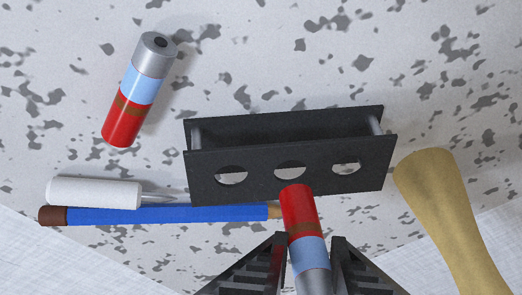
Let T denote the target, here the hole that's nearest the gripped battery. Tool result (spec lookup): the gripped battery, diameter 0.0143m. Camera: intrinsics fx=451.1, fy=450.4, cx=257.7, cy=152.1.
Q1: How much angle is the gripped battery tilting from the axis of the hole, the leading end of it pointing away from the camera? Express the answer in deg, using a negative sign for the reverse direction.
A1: 0
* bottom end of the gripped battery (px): (295, 194)
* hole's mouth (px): (290, 171)
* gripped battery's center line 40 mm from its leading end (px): (314, 279)
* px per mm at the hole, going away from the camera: 1.5
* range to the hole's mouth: 20.0 cm
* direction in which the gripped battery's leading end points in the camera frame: [-0.11, -0.71, 0.69]
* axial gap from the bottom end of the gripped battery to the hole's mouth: 12.6 mm
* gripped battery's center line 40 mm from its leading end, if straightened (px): (314, 279)
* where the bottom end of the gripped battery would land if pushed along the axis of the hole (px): (290, 172)
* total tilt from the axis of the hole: 0°
